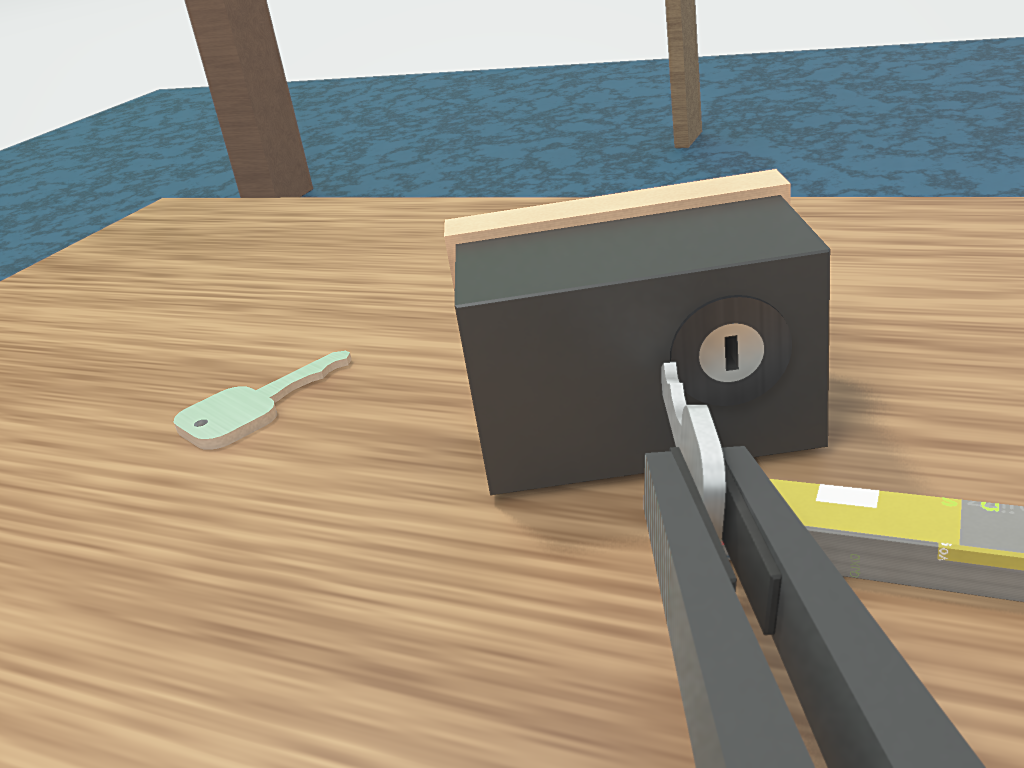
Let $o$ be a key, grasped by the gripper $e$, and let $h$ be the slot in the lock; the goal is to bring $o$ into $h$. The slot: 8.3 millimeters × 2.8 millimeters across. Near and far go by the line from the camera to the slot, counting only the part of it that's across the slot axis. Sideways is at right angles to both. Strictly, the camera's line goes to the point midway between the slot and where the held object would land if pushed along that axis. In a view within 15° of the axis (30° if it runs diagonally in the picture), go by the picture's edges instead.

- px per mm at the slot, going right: 4.8
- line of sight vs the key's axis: 29°
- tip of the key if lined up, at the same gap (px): (734, 358)
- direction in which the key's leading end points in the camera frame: [0.01, -0.48, 0.88]

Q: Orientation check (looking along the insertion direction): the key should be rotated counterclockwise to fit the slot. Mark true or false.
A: True

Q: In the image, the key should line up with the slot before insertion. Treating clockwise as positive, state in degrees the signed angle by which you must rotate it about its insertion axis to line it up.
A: -6°

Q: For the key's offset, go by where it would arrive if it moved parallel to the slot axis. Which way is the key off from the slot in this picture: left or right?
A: left

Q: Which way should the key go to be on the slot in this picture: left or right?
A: right
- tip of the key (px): (667, 371)

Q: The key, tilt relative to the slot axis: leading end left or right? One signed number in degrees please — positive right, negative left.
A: 3

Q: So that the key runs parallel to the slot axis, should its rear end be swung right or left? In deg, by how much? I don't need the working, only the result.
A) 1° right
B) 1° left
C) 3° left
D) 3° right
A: D
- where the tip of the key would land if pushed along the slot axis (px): (665, 366)
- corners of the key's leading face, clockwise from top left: (661, 366), (673, 366), (672, 376), (661, 376)
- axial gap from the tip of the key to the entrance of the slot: 2.4 mm
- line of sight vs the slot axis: 30°
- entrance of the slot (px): (731, 353)
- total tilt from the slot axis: 3°
